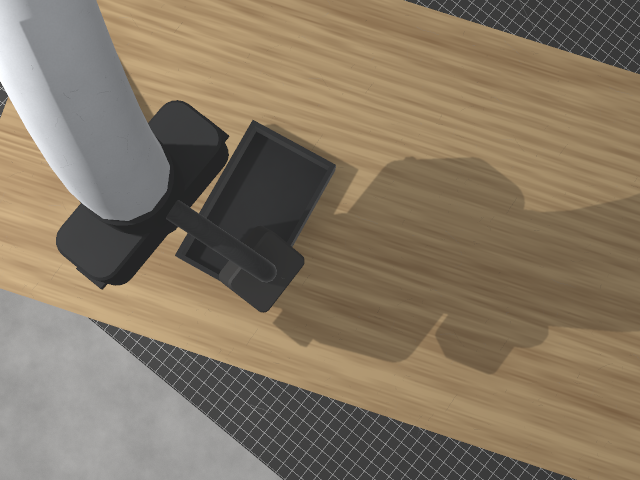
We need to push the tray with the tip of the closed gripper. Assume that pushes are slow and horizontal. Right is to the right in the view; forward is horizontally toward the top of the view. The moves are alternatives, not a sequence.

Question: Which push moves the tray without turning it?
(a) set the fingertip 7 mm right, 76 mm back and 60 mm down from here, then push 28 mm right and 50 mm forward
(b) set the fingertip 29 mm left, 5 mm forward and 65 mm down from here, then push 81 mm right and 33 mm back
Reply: (a)

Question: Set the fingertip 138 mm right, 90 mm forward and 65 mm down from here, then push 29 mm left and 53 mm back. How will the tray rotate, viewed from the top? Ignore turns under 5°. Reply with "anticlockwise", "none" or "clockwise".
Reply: clockwise

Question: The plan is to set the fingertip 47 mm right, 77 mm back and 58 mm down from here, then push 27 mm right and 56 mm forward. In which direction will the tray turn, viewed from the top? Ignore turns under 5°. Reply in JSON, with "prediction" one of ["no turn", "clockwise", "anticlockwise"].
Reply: {"prediction": "anticlockwise"}

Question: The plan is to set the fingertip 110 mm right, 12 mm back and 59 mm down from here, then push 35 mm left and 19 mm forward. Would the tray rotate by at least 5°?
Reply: No.

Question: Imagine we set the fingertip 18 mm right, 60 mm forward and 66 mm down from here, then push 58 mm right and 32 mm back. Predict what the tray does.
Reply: It slides, and turns clockwise by about 30° (seen from above).

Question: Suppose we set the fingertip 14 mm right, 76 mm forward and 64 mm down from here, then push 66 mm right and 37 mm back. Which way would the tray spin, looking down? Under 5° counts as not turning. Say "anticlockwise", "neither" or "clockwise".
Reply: clockwise
